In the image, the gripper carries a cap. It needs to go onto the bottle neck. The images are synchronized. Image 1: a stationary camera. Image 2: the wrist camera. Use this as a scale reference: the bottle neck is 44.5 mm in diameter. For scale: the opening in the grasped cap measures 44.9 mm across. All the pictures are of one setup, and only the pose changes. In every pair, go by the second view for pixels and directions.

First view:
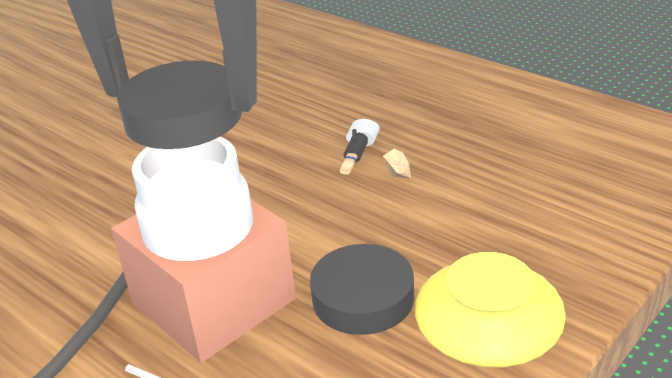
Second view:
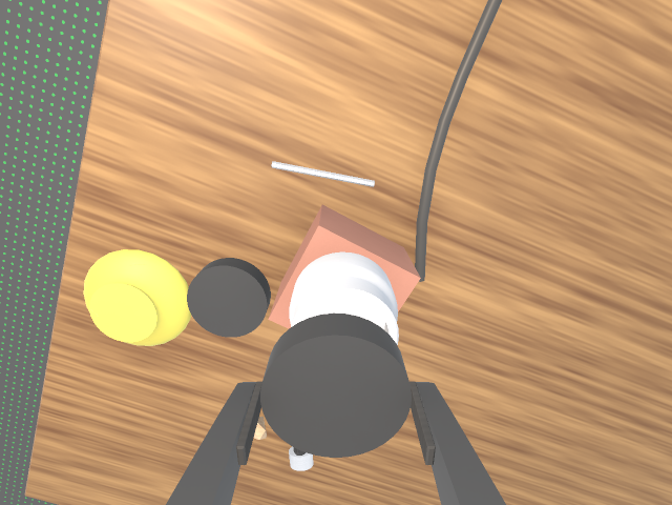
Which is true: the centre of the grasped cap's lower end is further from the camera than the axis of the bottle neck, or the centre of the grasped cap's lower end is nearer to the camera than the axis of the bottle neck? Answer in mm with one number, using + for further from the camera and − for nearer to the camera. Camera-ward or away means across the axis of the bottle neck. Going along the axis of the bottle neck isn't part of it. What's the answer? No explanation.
1
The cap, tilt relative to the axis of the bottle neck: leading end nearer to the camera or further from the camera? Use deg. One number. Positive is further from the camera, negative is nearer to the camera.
0
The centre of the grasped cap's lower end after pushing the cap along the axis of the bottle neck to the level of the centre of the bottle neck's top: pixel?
(336, 340)
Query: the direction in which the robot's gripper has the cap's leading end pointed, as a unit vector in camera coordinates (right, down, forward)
[0.00, -0.33, 0.94]

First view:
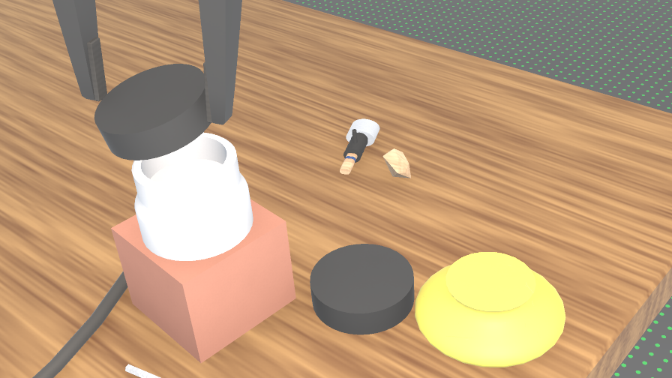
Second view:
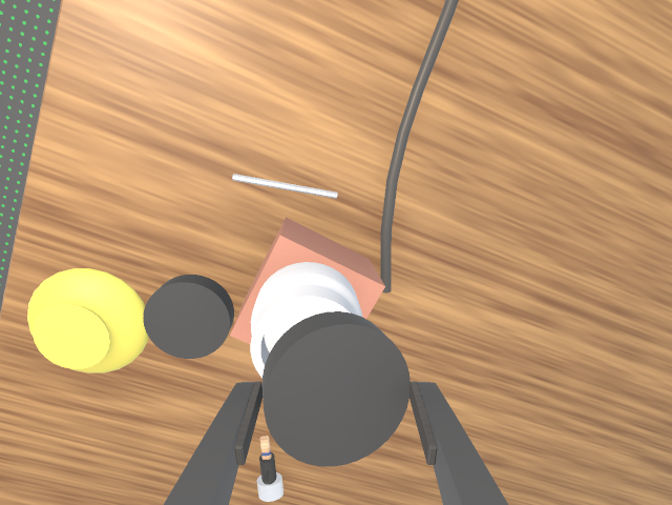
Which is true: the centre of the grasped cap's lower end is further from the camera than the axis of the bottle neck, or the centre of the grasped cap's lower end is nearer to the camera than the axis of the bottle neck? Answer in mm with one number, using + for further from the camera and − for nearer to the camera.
3
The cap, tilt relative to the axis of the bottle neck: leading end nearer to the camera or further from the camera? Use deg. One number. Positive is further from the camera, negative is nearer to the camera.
7
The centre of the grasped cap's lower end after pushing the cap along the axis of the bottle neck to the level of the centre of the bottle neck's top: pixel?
(328, 353)
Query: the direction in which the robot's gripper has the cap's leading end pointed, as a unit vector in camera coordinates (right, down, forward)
[-0.23, -0.14, 0.96]

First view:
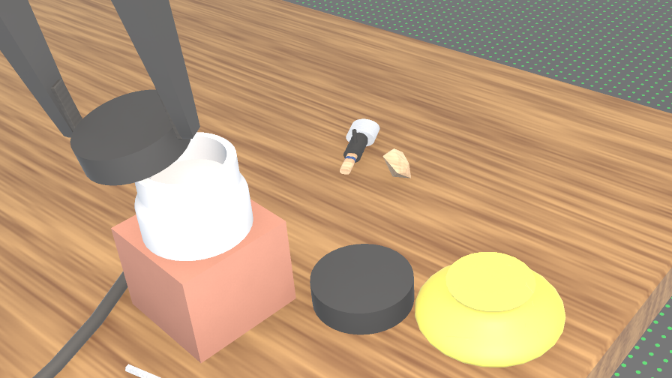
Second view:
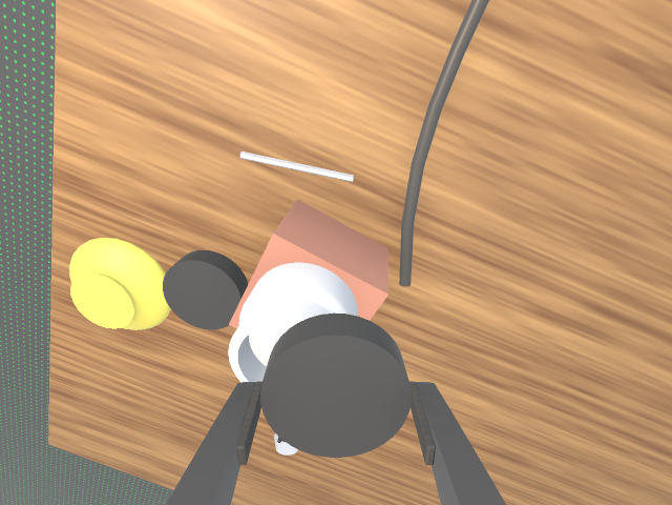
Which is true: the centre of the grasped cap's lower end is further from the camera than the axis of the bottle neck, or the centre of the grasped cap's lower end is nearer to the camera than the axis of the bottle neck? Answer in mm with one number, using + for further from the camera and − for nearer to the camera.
-7
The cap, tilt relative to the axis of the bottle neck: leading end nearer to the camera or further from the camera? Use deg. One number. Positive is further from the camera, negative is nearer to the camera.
8
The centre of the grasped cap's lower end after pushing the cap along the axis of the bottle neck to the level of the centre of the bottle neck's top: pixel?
(337, 364)
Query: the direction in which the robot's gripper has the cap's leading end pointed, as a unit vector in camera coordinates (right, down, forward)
[0.00, -0.33, 0.94]
